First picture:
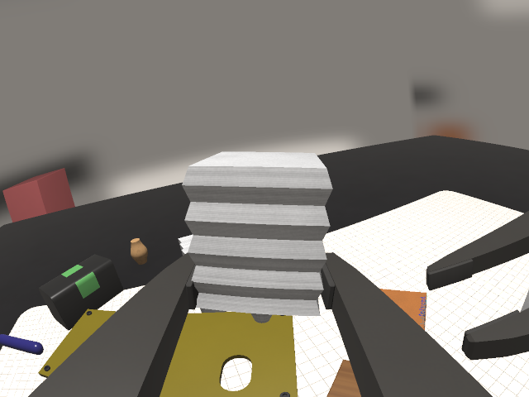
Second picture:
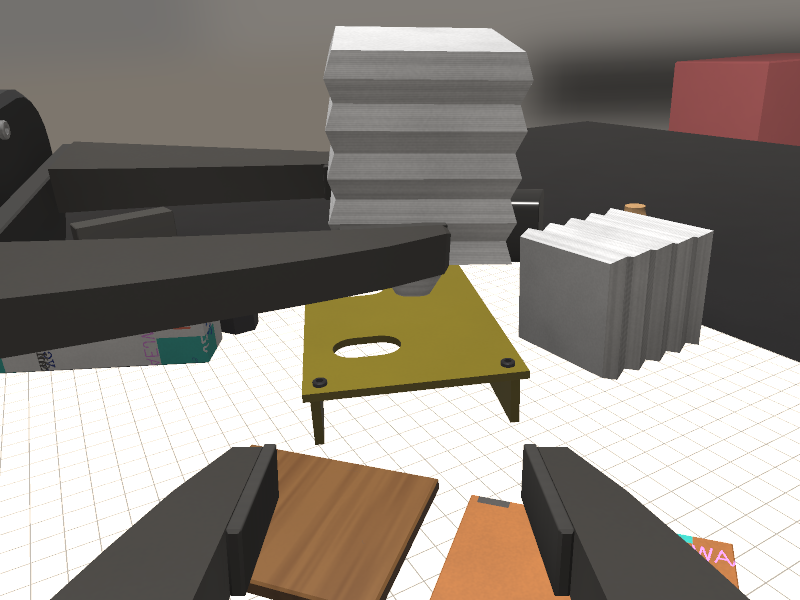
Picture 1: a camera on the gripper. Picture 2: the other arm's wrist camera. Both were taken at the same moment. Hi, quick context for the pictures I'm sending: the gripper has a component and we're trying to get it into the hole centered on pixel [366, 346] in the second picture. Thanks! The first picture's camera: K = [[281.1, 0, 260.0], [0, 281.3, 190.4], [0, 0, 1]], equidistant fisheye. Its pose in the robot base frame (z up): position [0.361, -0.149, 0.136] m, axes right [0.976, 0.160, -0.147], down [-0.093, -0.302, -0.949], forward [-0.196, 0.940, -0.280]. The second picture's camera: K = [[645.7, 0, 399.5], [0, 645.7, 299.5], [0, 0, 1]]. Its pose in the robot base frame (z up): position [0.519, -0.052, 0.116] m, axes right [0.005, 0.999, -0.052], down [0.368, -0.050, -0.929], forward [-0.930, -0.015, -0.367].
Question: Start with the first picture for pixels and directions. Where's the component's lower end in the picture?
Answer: [262, 315]

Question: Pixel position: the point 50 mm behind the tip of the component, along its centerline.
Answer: [262, 215]

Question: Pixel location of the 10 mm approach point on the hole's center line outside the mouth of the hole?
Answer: [231, 360]

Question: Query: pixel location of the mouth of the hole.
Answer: [235, 372]

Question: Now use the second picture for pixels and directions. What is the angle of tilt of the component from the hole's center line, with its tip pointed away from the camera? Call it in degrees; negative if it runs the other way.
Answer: 8

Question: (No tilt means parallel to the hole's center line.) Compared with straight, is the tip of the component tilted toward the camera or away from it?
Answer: The tip is tilted 8° away from the camera.

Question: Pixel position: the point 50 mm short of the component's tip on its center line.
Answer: [417, 128]

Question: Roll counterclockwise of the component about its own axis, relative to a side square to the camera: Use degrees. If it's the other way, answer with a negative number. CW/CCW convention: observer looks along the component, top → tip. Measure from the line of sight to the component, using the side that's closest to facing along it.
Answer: 6

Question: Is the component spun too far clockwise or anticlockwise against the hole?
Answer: clockwise

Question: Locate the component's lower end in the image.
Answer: [412, 290]

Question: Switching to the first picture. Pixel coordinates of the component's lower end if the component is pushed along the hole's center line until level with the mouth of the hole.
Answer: [269, 349]

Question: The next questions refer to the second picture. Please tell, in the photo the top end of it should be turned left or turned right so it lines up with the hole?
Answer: left

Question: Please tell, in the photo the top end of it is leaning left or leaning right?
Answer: right

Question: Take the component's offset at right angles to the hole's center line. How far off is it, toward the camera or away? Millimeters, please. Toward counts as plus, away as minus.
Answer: +15.0 mm

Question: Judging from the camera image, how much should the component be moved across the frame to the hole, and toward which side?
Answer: 16.0 mm toward the left

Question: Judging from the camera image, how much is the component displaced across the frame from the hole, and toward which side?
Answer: 16.0 mm toward the right

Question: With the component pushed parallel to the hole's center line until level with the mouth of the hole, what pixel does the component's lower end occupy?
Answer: [415, 362]

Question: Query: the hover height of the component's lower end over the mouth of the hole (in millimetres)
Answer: 25.1 mm

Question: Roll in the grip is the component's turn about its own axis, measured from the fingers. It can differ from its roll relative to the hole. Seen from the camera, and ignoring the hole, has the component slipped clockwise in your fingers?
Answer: Yes
